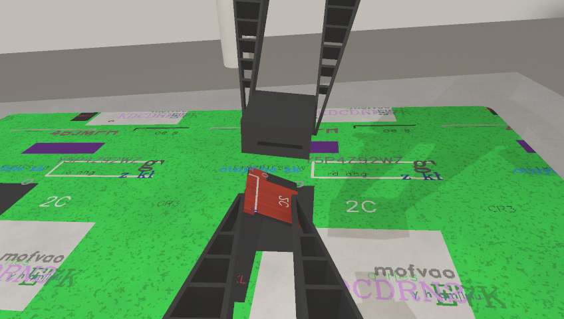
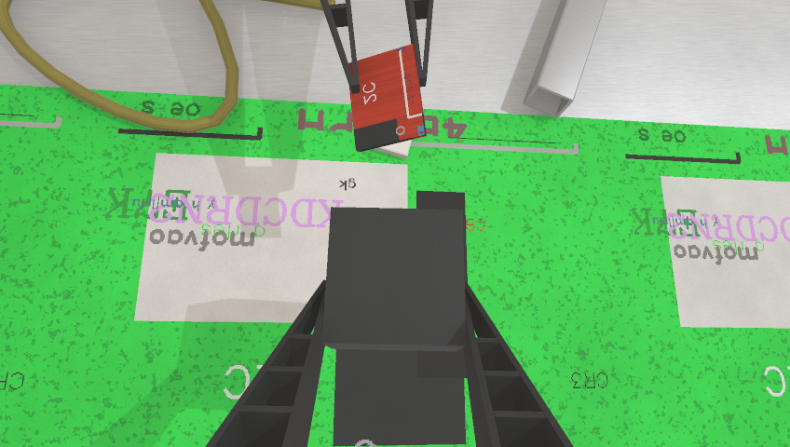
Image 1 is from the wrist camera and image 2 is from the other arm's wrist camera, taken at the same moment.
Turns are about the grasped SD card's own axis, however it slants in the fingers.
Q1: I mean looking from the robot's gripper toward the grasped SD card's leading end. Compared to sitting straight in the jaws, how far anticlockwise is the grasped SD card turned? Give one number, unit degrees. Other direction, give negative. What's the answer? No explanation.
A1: -20.5
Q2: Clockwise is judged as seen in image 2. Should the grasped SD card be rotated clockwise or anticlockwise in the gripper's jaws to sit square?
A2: Clockwise
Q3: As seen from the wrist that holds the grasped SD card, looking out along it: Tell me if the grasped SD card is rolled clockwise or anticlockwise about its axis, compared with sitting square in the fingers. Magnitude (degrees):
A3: Clockwise, 20.5 degrees
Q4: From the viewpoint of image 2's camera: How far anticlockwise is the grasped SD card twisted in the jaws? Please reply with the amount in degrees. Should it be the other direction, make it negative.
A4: 20.5
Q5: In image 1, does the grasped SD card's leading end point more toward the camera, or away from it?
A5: Away
